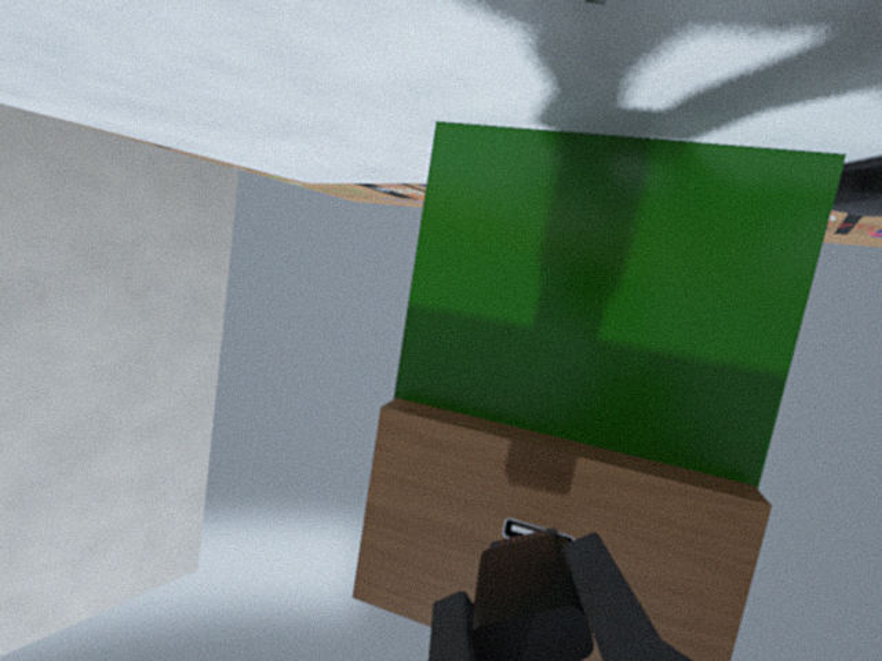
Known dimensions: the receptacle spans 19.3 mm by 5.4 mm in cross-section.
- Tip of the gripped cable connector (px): (524, 543)
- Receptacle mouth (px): (538, 536)
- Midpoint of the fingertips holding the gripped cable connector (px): (527, 593)
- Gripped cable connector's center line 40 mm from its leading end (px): (530, 631)
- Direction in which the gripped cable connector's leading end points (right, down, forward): [0.14, 0.00, 0.99]
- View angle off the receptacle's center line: 27.5°
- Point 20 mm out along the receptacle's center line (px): (530, 576)
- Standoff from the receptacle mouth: 6.2 mm
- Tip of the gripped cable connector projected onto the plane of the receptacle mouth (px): (527, 532)
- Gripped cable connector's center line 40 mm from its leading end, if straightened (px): (500, 644)
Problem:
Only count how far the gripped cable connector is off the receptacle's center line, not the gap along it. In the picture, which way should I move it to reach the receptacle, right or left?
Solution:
right
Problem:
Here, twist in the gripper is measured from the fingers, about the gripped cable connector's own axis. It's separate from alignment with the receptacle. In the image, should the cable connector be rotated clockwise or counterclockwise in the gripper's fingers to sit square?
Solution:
counterclockwise
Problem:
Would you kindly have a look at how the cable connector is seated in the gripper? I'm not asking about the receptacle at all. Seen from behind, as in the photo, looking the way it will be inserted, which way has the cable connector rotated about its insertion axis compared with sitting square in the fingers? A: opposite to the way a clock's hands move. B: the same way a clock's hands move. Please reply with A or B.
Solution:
B
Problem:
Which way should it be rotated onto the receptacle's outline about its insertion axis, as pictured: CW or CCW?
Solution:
CW
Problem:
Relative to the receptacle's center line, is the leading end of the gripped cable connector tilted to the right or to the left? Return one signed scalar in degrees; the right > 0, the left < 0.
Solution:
-7.1
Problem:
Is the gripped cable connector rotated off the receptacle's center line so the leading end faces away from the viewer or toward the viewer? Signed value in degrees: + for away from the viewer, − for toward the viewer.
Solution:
6.5
